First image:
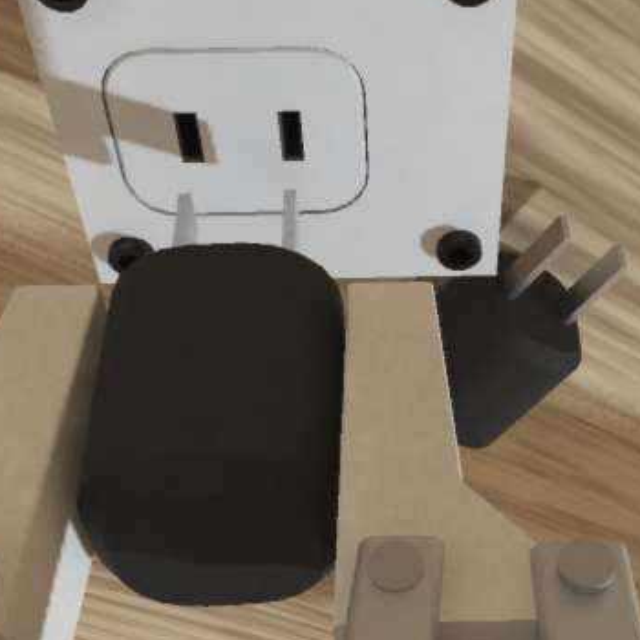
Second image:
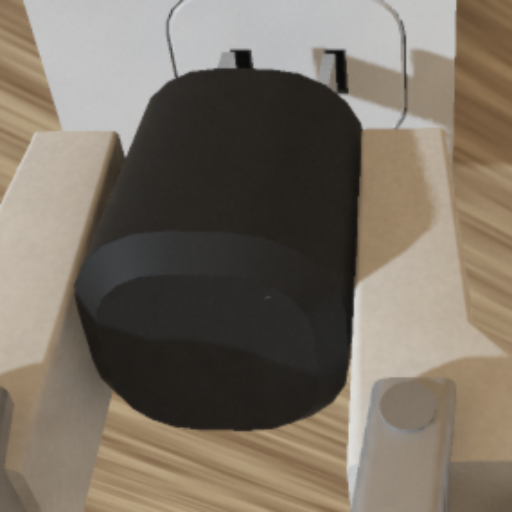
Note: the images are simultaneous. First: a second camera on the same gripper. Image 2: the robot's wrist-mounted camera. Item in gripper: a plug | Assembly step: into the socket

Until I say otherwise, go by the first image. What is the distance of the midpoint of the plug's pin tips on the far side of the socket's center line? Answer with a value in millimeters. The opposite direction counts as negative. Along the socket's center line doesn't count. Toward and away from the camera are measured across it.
5
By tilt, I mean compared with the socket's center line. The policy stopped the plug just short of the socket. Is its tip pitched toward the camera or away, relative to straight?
Its tip is pitched toward the camera.
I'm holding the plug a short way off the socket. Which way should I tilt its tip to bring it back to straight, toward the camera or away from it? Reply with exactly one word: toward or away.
away
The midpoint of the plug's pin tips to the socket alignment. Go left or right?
Left
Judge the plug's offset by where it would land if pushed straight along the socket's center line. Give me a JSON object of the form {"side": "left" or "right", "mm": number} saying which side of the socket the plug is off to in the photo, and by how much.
{"side": "right", "mm": 1}
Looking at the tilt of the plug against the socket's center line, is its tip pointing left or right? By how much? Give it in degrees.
Left, 2°
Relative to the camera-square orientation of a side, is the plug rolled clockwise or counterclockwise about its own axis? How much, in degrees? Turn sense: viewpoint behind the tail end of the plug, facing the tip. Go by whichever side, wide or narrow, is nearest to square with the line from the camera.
Counterclockwise, 10°
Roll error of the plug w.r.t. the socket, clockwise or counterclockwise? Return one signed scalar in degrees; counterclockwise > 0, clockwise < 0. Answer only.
0
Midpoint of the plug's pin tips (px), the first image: [240, 208]
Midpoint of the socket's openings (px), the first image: [240, 137]
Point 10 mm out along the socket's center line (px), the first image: [233, 188]
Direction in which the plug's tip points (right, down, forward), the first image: [-0.07, -0.76, 0.65]
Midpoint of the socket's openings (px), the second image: [290, 72]
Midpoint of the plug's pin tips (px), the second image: [280, 72]
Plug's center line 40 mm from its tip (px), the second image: [225, 296]
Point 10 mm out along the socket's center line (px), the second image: [282, 118]
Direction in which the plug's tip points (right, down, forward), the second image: [0.02, -0.63, 0.78]
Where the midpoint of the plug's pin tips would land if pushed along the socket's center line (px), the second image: [286, 39]
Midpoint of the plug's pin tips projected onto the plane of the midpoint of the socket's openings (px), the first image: [245, 171]
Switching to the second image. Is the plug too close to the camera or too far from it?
Too close
